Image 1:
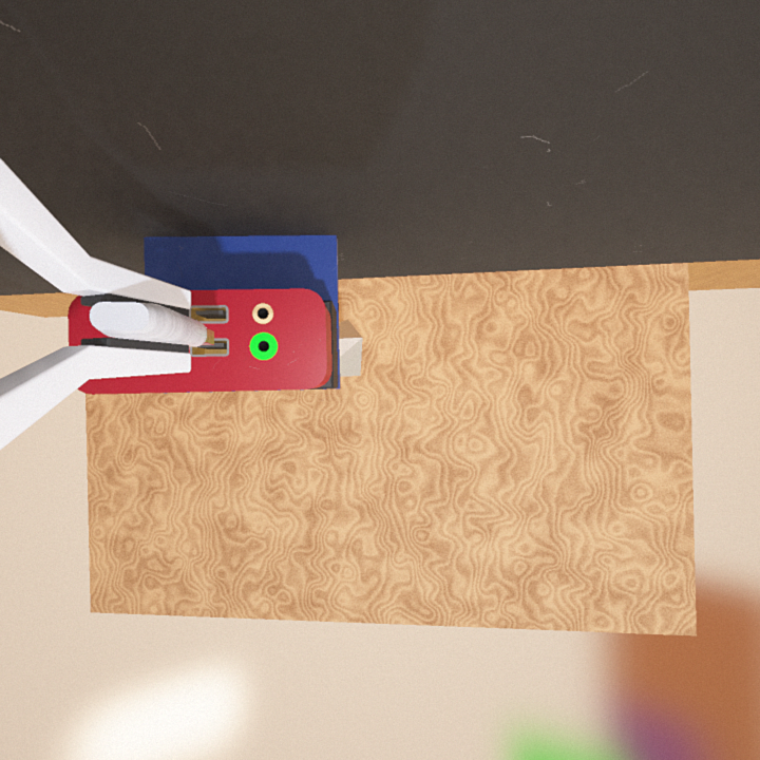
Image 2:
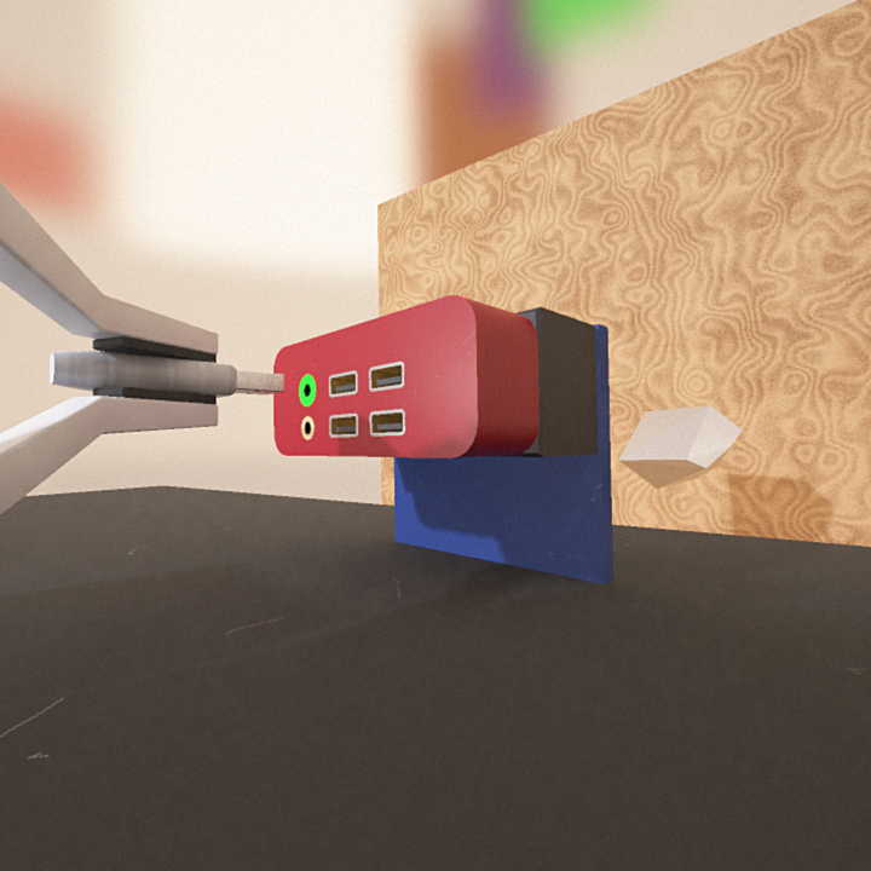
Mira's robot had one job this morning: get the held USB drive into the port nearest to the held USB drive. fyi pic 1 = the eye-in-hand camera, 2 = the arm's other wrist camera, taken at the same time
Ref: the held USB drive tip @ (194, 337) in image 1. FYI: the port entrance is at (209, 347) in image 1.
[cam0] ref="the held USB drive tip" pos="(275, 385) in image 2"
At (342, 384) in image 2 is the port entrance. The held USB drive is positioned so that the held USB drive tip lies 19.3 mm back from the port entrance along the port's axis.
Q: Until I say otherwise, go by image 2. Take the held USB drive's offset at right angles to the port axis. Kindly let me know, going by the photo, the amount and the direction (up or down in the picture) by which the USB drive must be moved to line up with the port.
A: Up, 1.8 mm
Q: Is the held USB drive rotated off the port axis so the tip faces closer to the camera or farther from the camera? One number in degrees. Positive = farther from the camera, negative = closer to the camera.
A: -4
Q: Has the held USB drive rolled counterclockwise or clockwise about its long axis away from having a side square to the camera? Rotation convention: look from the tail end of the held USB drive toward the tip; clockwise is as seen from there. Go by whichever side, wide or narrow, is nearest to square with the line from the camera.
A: counterclockwise
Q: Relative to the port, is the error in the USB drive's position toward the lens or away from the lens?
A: Away from the lens
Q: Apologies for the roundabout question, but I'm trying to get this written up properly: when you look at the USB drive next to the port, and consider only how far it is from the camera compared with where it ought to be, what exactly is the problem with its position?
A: It's too far from the camera
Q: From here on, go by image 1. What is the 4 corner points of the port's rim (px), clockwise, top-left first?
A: (191, 340), (226, 340), (227, 353), (192, 354)
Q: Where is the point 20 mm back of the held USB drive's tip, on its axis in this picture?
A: (169, 330)
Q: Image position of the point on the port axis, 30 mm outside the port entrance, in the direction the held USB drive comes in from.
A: (170, 339)
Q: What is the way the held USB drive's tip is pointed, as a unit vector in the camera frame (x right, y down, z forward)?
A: [-0.10, 0.00, 0.99]
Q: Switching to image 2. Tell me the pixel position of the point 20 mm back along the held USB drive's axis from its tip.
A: (191, 379)
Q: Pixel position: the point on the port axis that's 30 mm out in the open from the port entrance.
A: (238, 374)
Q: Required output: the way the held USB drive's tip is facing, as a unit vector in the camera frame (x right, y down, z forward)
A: [0.75, 0.00, 0.66]
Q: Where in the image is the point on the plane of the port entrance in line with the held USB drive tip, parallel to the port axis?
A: (337, 390)
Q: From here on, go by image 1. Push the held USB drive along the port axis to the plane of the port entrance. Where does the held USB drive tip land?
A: (216, 343)
